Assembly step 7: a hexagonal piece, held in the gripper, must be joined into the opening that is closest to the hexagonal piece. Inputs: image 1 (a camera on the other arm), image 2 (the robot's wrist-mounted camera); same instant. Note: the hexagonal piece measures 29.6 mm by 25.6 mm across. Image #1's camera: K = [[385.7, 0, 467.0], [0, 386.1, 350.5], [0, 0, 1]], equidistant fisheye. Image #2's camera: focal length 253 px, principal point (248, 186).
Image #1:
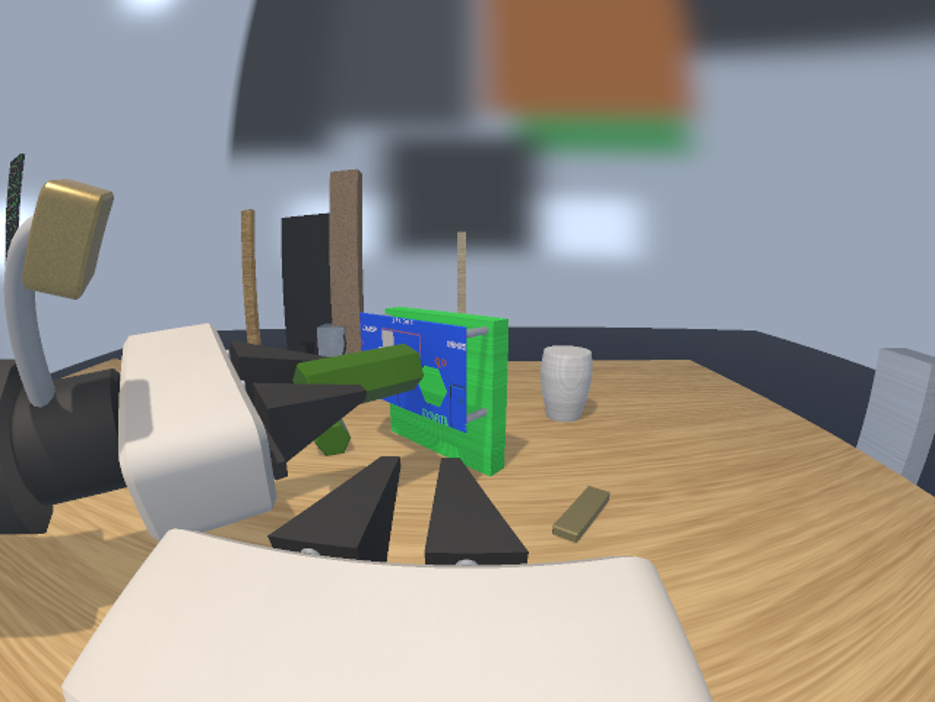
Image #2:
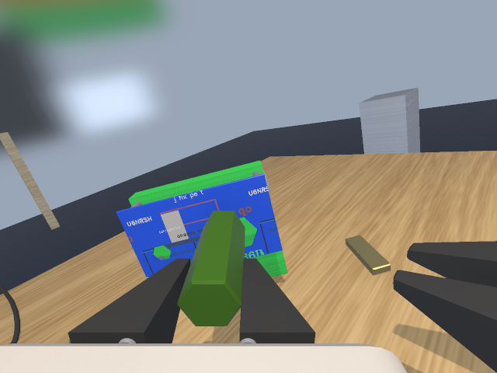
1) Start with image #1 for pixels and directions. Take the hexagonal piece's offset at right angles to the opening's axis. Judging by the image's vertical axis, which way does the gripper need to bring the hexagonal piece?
Down

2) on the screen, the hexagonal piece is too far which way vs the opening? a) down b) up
b

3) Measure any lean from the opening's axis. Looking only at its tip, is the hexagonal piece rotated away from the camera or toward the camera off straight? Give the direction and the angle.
Toward the camera, 2.6°

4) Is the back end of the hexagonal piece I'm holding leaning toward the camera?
No.

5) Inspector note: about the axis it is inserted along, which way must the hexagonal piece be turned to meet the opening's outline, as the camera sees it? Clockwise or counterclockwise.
counterclockwise

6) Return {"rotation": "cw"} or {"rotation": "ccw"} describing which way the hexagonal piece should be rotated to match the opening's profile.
{"rotation": "ccw"}

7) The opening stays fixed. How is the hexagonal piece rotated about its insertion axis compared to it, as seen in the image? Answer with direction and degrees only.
clockwise 14.2 degrees
